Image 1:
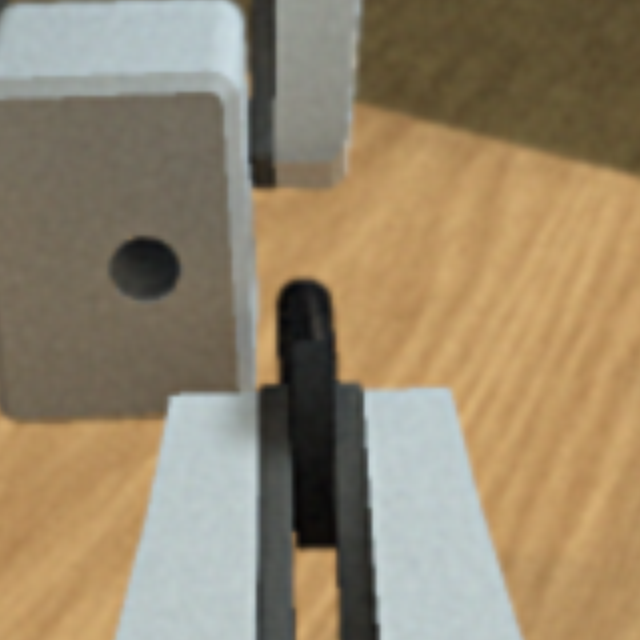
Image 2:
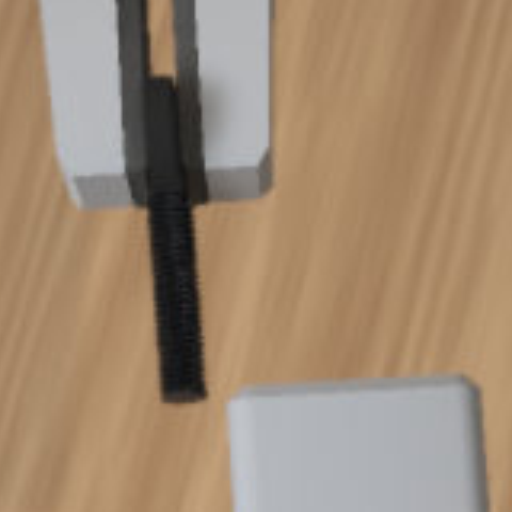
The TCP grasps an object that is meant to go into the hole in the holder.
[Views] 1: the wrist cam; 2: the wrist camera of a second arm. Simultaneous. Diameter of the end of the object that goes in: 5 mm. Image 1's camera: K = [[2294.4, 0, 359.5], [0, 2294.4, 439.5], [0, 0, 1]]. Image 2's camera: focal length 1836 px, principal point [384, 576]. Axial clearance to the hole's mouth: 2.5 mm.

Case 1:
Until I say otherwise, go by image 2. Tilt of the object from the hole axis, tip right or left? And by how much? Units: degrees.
Right, 1°
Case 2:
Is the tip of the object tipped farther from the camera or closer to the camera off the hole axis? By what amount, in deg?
Closer, 1°
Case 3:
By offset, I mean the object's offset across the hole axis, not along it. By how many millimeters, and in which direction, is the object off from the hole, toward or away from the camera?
2.6 mm away from the camera
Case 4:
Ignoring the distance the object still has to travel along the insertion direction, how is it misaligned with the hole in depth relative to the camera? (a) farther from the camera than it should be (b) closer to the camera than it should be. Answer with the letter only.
a
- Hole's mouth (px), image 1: [145, 270]
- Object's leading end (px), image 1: [304, 301]
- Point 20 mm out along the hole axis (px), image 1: [131, 366]
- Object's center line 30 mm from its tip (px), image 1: [313, 467]
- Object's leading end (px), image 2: [184, 399]
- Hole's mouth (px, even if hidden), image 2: [321, 411]
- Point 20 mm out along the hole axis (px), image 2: [309, 215]
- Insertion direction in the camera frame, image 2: [0.07, 0.99, -0.08]
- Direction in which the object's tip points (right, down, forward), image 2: [0.08, 0.99, -0.11]
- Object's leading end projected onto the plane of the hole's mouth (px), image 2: [185, 424]
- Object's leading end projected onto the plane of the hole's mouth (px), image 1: [303, 290]
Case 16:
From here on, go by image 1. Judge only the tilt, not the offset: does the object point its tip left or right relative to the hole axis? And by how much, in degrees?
Left, 1°
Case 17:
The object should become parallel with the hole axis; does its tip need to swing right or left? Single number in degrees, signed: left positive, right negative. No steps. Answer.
-1
